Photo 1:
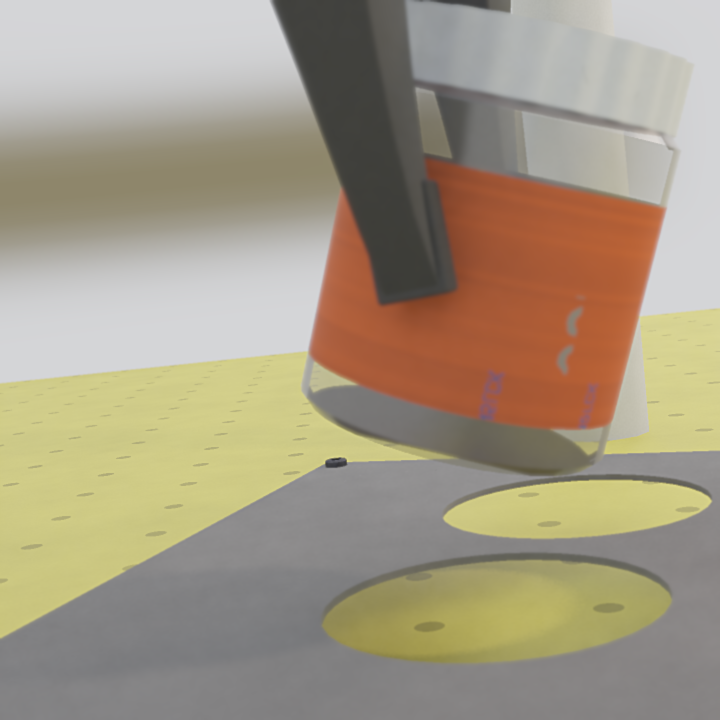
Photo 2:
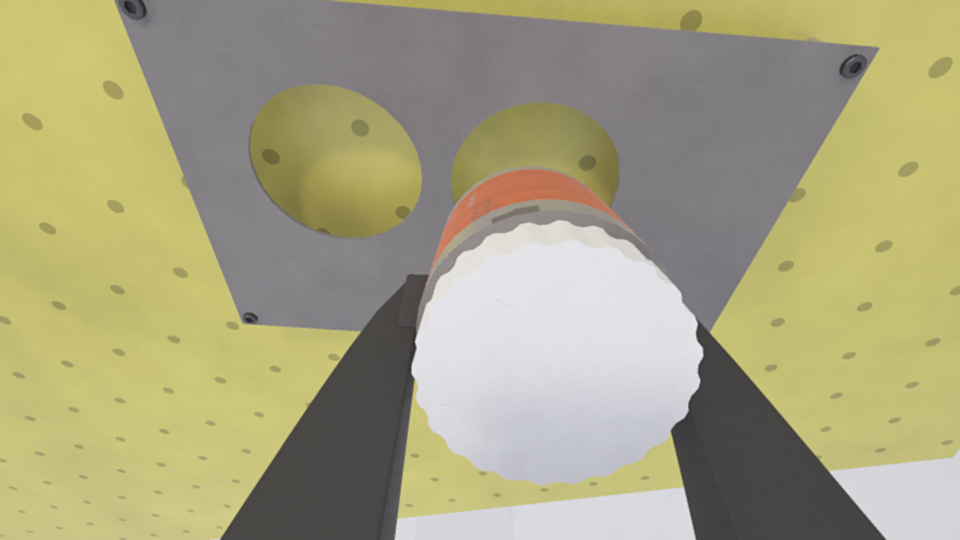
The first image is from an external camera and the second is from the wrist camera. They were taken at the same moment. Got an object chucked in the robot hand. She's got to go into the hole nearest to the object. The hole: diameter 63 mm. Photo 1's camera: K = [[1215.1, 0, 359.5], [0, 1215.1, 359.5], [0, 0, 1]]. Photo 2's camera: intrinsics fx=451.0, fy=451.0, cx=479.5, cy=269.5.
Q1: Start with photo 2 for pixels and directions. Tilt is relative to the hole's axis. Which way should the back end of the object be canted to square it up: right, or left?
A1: It should be canted left.

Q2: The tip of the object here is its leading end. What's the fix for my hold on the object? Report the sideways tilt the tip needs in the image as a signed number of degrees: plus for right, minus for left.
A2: 3°

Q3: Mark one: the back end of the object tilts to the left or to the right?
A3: right

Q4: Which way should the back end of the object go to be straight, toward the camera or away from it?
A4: Away from the camera, by 18°.

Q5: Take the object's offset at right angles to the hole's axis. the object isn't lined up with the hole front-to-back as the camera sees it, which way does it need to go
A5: forward, toward the camera

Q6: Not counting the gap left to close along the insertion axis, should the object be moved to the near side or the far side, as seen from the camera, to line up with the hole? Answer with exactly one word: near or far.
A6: near

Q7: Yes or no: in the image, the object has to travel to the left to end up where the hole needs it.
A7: No

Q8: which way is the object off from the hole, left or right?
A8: left
